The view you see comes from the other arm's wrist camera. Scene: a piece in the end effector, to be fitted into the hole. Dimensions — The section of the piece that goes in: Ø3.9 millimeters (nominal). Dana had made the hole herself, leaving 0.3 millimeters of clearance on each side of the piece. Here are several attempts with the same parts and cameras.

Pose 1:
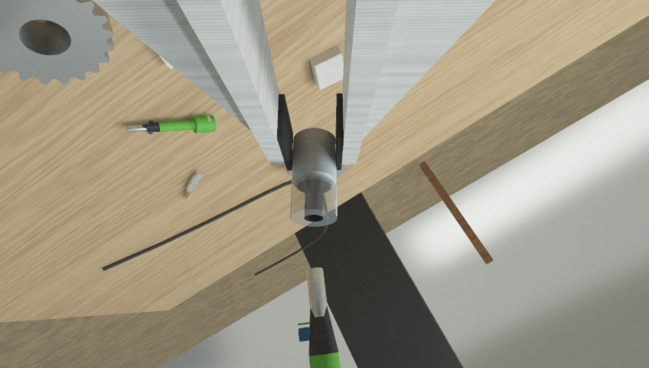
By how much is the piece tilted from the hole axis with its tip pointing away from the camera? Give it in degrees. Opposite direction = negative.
-3

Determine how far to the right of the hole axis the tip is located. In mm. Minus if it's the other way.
0

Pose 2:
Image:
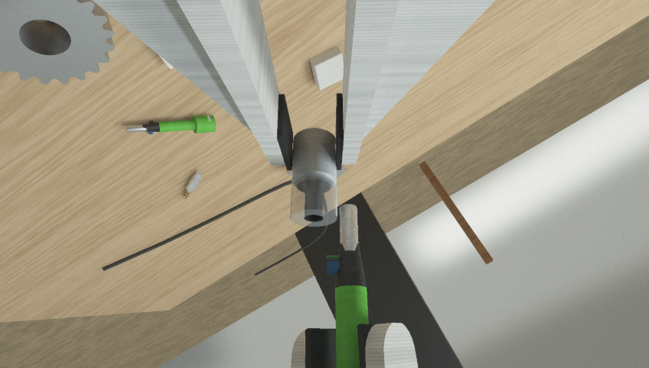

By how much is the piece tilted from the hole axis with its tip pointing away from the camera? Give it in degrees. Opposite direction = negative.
0

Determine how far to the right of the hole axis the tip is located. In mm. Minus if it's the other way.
8

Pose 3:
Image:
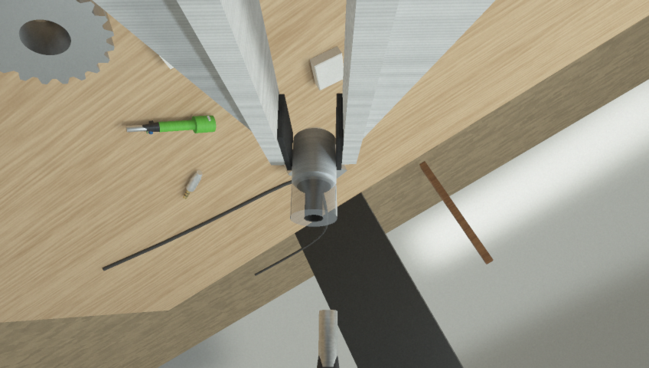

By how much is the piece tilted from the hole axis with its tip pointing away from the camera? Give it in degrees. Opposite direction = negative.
0

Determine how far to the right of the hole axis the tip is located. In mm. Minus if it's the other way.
3

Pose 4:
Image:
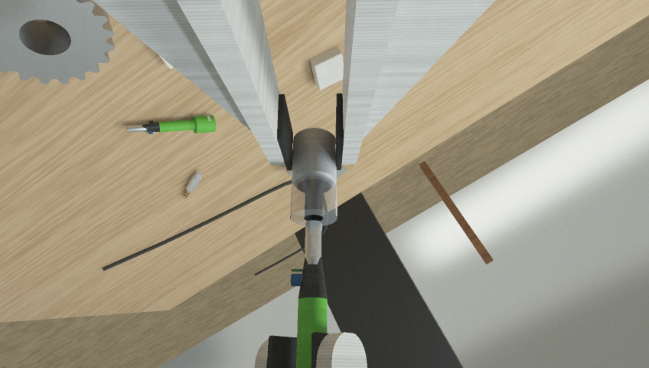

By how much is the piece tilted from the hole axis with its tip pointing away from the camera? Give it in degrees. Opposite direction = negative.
0

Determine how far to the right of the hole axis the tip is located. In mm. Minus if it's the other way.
0

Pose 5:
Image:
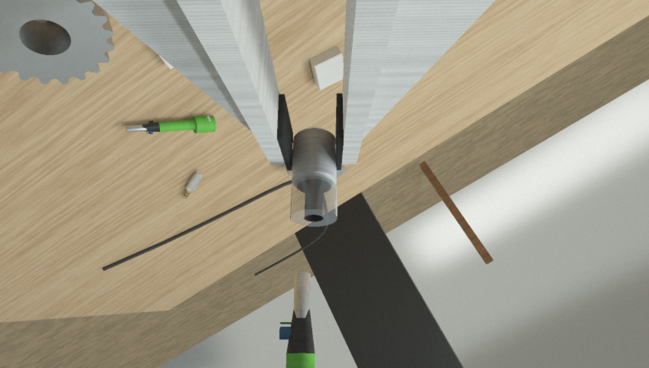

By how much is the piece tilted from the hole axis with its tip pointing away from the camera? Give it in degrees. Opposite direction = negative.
1

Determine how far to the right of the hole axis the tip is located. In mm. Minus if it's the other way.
-2

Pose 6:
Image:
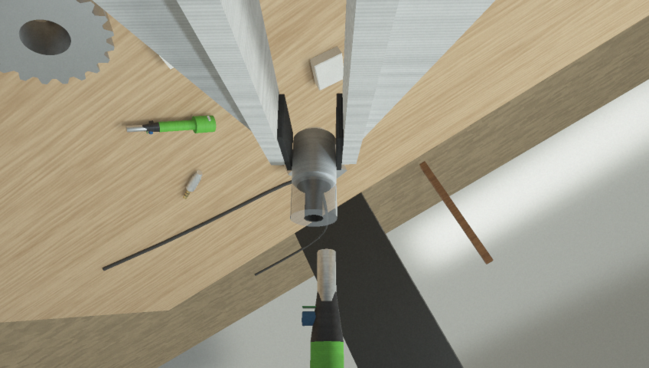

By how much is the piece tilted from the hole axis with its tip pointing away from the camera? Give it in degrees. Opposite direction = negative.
0

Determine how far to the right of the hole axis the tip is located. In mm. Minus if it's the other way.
3

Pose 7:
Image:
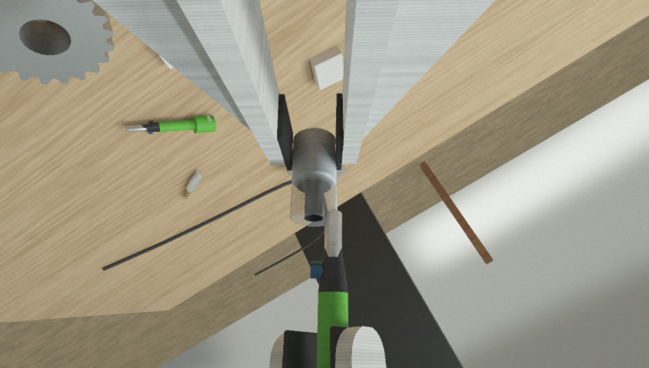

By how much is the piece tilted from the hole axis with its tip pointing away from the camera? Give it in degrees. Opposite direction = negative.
-5

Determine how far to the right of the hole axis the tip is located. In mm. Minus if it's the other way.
5

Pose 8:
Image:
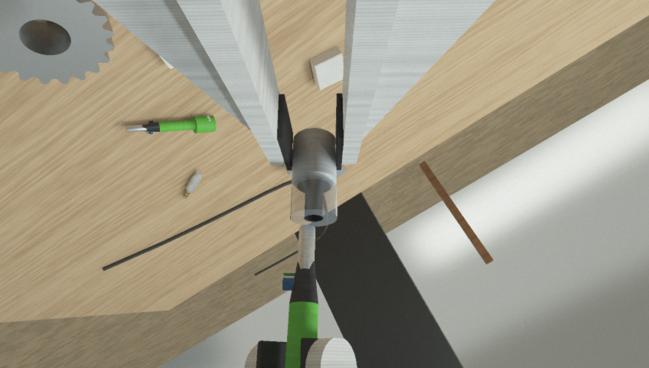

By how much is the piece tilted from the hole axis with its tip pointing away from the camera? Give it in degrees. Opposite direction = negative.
2

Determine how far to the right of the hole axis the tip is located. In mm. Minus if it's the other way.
-1
